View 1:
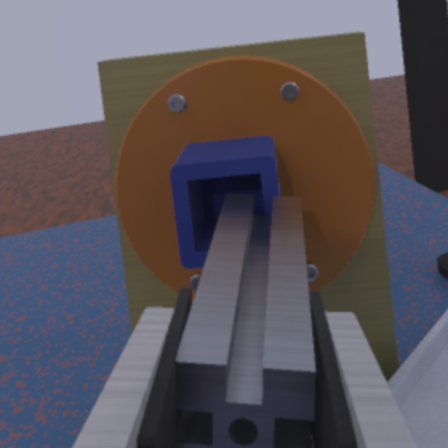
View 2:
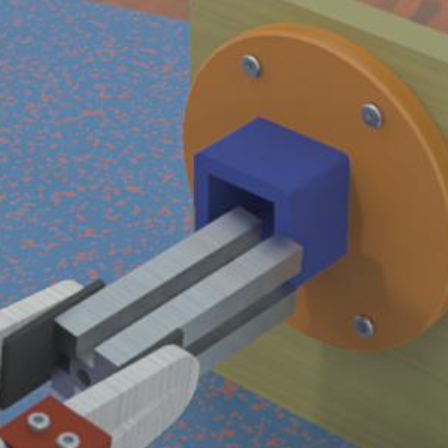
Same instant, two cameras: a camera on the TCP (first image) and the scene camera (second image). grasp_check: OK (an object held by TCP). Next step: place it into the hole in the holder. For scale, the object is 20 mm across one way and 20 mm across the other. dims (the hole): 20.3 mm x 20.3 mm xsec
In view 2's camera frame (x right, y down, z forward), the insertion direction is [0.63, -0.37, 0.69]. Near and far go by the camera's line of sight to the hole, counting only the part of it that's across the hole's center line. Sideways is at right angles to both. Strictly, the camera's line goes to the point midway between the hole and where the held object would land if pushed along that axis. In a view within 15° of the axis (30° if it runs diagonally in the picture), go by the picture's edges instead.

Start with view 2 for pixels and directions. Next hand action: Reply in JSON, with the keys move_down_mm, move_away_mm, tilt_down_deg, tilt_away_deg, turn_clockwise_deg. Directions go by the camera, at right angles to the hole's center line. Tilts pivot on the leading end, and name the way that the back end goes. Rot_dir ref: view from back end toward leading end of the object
{"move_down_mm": -10.2, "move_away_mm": 2.5, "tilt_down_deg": 1, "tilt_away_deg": -3, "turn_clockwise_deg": -8}
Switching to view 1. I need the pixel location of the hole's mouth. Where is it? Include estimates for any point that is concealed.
(227, 212)
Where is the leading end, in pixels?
(262, 230)
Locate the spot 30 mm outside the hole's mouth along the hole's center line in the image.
(215, 273)
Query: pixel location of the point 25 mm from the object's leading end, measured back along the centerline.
(257, 287)
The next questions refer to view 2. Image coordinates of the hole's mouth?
(240, 224)
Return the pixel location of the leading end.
(267, 259)
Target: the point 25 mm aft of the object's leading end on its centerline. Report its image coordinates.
(192, 307)
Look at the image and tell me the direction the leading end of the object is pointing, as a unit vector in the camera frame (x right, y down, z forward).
[0.66, -0.38, 0.65]
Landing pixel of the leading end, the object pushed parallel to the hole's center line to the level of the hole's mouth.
(270, 257)
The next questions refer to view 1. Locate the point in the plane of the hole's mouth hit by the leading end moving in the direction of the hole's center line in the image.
(262, 228)
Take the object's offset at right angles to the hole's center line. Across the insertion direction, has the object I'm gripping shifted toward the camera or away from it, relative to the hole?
It has shifted away from the camera.
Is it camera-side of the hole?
No.
